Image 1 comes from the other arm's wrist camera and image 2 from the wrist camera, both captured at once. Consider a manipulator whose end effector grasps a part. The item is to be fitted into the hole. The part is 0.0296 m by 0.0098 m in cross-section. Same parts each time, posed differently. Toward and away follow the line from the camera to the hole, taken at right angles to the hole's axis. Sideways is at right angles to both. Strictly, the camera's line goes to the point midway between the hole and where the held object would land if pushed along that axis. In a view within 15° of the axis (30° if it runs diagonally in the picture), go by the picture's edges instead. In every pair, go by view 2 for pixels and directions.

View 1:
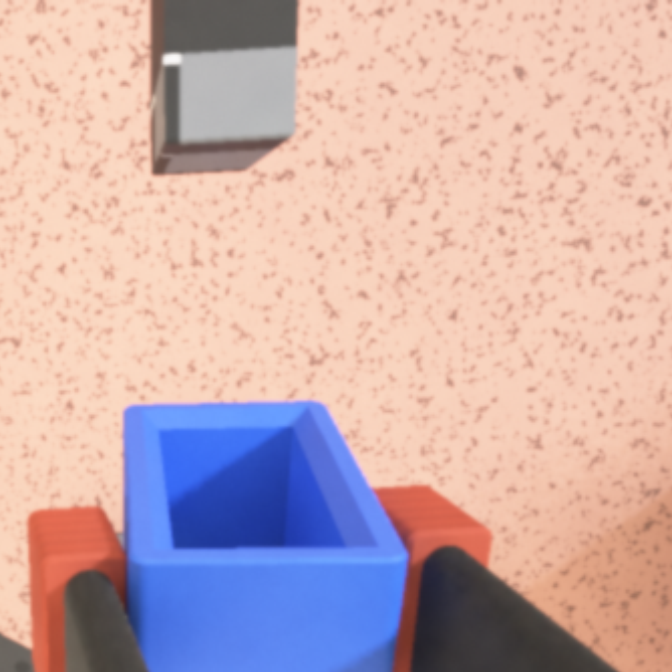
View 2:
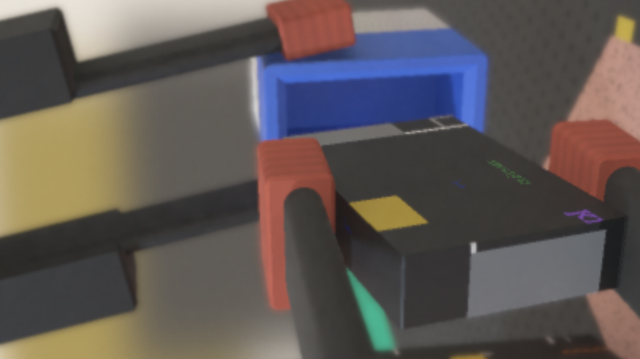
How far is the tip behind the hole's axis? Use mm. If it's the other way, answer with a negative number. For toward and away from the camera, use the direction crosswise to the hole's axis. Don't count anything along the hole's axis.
-8.4
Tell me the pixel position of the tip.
(368, 153)
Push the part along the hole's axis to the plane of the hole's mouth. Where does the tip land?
(337, 97)

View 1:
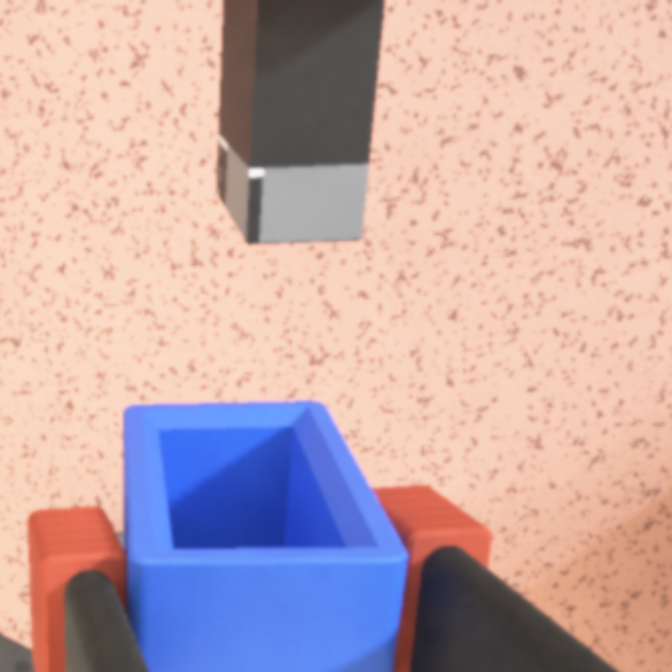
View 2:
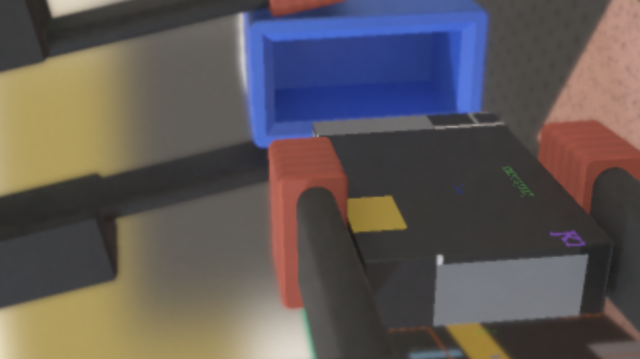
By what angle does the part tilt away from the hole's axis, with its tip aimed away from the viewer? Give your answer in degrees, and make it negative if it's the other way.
0
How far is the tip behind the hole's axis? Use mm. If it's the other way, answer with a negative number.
2.3
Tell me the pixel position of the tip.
(401, 143)
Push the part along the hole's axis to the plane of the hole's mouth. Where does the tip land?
(370, 92)

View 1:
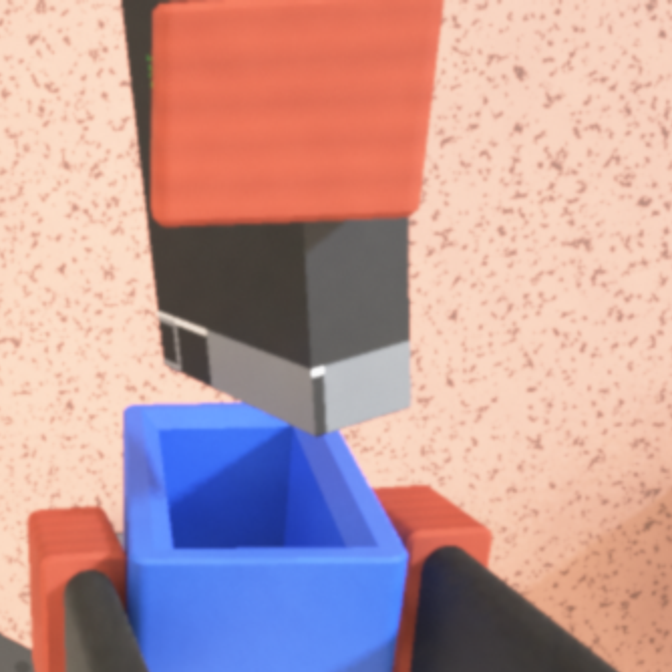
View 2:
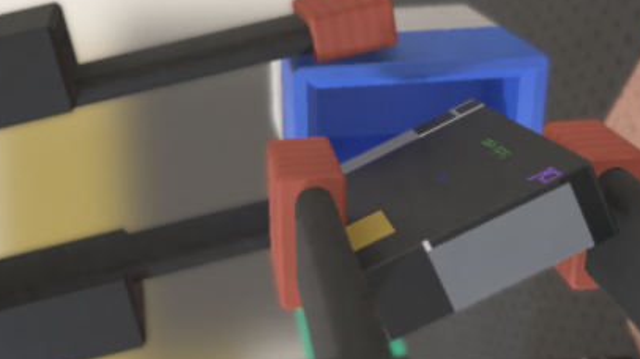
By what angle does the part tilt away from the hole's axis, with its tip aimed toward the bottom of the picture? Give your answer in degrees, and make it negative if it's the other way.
7
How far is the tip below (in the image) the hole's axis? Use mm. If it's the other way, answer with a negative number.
2.2
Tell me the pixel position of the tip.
(402, 164)
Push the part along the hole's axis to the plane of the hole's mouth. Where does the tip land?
(388, 143)

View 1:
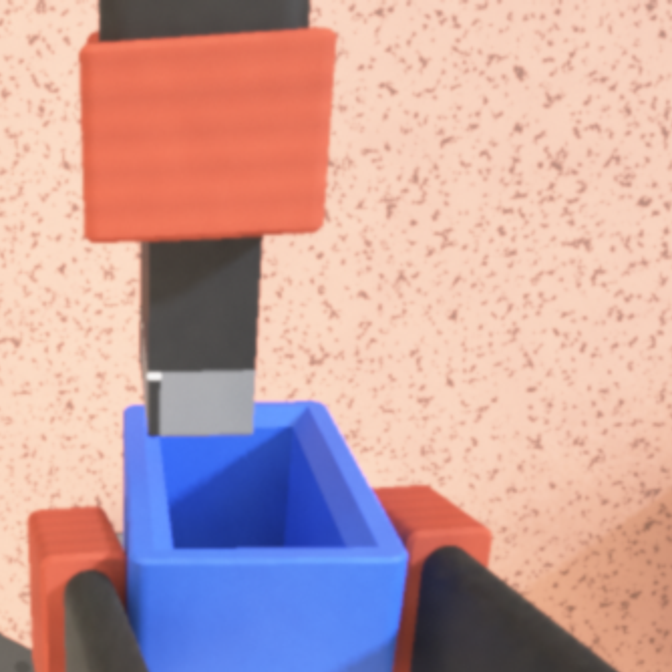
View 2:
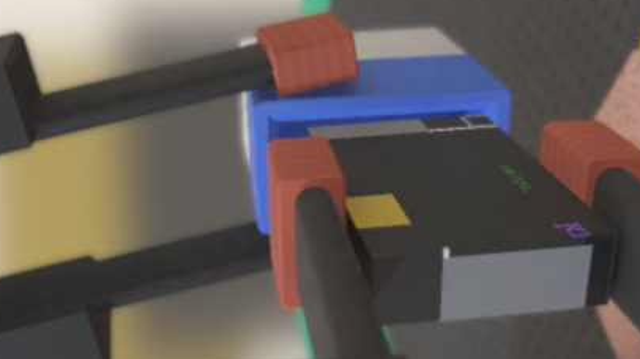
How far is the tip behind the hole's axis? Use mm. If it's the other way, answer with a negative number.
-5.0
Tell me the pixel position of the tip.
(395, 148)
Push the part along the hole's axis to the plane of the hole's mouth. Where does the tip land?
(384, 131)

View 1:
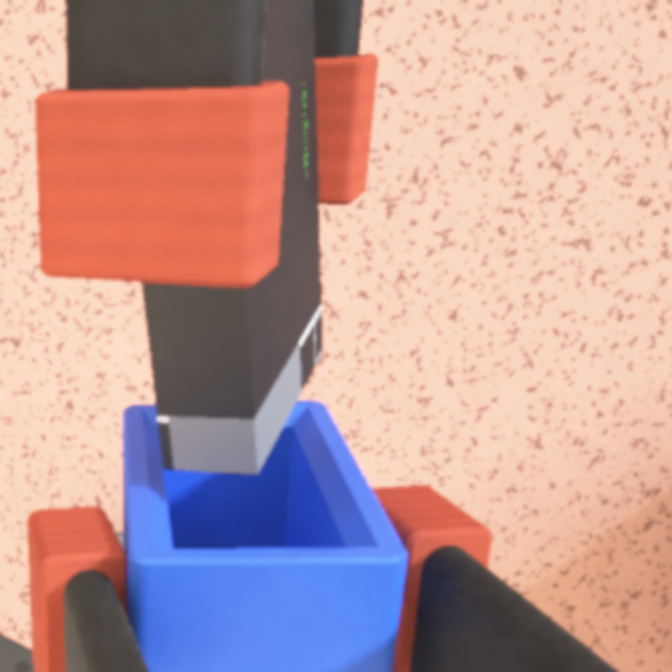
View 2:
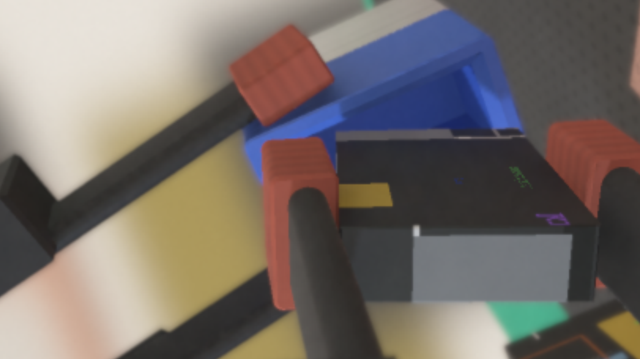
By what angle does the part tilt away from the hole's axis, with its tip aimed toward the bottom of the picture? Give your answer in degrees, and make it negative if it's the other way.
4
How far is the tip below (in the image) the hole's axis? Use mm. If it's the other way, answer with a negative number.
-1.0
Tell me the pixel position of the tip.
(425, 157)
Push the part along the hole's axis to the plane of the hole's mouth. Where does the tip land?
(417, 147)
